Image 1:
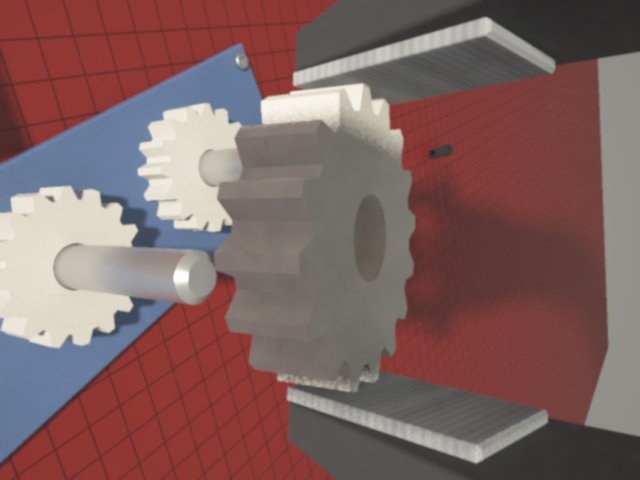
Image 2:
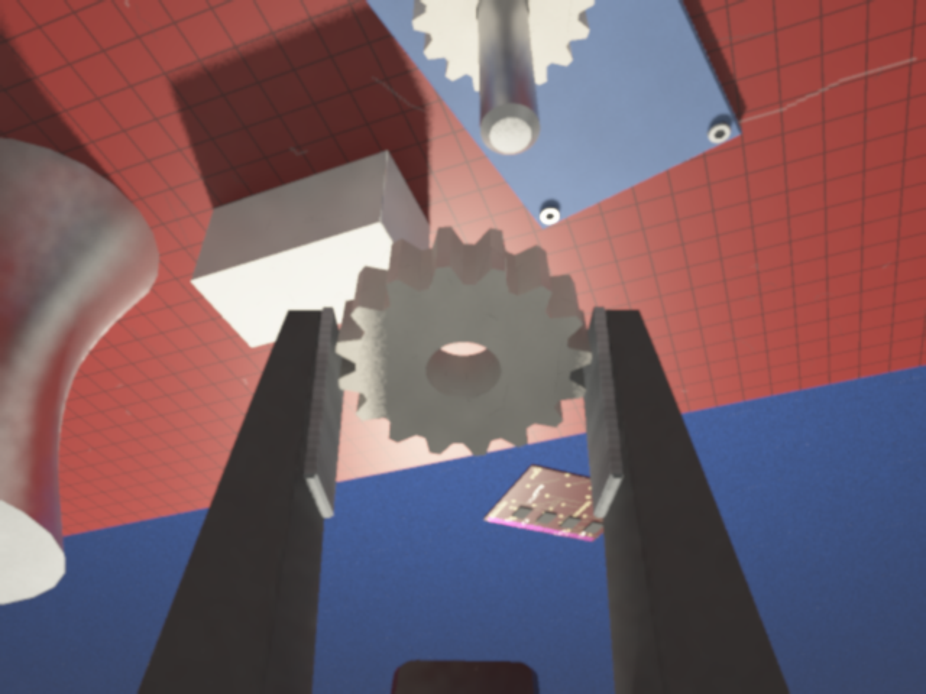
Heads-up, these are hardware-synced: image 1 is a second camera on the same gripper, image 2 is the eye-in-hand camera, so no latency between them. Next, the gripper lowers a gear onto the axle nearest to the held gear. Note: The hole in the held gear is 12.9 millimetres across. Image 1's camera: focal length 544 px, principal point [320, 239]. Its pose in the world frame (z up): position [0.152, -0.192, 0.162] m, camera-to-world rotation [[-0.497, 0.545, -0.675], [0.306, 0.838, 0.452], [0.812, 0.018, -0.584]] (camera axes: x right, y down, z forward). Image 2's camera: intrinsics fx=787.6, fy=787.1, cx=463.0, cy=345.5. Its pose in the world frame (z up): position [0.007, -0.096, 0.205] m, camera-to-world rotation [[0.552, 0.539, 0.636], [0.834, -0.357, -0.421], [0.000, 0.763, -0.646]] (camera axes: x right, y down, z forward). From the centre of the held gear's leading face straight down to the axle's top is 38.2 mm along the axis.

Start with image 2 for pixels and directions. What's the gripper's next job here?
Tilt the gear's back end 9° to the far side, pivoting on its leading end. Shift the gear 10 mm right and 14 mm to the near side. Then slide it straight on.
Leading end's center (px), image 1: [301, 236]
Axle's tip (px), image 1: [202, 277]
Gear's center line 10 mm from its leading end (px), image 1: [361, 237]
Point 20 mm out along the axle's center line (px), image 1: [272, 283]
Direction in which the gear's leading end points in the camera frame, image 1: [-0.89, -0.02, 0.45]
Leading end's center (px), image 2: [463, 328]
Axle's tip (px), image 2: [510, 135]
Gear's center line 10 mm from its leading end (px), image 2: [463, 365]
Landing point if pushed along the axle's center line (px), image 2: [463, 193]
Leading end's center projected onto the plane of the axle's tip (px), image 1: [146, 233]
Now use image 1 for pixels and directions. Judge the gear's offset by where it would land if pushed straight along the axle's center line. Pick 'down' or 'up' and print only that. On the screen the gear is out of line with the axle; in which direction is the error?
up
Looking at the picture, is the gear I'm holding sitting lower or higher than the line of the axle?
higher
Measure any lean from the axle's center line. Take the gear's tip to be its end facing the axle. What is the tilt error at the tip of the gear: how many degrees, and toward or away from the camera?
9° toward the camera
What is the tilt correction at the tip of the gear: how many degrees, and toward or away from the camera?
9° away from the camera
